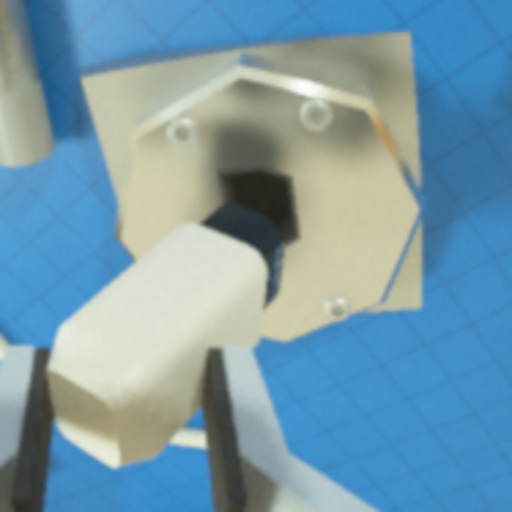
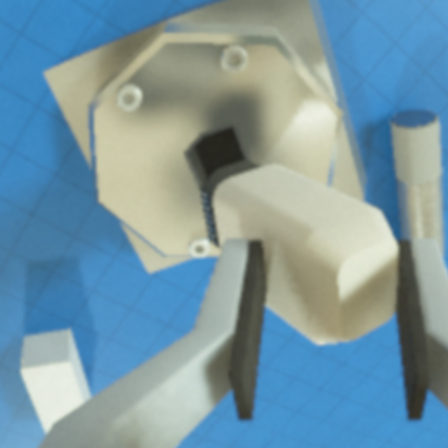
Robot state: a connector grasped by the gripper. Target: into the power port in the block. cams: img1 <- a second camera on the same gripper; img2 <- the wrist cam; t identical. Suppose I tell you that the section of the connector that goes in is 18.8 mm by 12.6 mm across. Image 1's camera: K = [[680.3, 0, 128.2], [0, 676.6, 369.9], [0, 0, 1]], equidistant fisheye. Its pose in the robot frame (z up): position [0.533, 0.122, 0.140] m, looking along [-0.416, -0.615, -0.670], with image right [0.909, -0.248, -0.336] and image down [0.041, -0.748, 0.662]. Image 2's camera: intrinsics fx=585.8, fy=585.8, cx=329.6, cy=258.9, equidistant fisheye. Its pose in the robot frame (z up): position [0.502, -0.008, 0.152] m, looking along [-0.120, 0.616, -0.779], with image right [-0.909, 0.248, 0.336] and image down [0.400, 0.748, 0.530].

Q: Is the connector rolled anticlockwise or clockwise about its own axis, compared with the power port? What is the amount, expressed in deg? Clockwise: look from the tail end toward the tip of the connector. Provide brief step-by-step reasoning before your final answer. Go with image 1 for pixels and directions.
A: Across its tip, its midline runs from [225, 240] to [283, 266]
Matched to the power port, that would run from [226, 247] to [283, 259]
So it's rolled about 14° clockwise
Answer: 14 deg clockwise
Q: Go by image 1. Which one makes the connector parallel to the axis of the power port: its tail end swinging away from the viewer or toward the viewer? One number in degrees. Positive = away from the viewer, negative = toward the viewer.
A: -6
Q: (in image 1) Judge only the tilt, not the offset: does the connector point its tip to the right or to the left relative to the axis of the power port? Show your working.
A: Tip at [254, 253]
30 mm back along its center line: [156, 348]
If it were straight, that would be at [245, 357]
The difference has a component of 91.5 px to the left
At about 6.47 px/mm, that's 91.5 / 6.47 = 14.1 mm
Its tail end leans asin(14.1 / 30) = 28° that way, so its tip points to the right
Answer: right
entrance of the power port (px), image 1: [260, 211]
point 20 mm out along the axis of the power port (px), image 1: [257, 262]
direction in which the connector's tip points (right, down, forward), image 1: [0.62, -0.61, 0.49]
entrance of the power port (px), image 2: [221, 166]
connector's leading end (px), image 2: [227, 205]
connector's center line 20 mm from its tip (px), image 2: [276, 235]
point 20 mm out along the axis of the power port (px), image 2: [224, 207]
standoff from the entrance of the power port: 18.0 mm
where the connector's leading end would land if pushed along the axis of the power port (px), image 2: [224, 169]
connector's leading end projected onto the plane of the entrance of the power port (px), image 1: [257, 207]
